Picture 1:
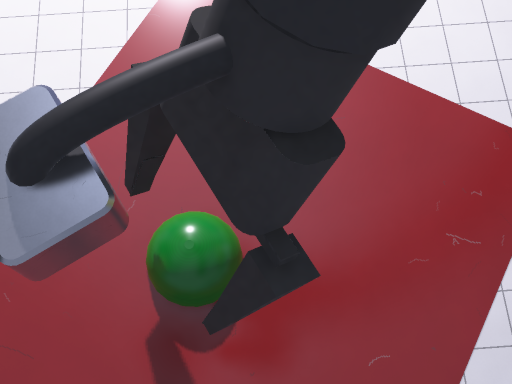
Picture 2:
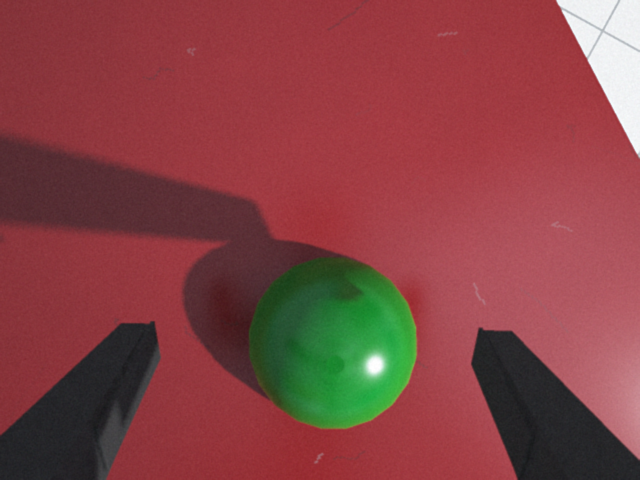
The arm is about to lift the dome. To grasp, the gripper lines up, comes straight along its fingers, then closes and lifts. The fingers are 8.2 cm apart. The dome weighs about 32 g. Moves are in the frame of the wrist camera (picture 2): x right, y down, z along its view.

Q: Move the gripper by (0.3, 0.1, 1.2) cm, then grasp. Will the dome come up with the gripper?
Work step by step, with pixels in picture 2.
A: Open fingertips: (184, 333) and (472, 339)
Their height above the table: 3.3 cm
Way in: clear.
Between the pads: nothing. They close 0.2 cm short of it.
Answer: No.

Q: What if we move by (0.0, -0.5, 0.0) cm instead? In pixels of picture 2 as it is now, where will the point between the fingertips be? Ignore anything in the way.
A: (316, 324)

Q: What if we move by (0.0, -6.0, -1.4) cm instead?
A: (316, 93)
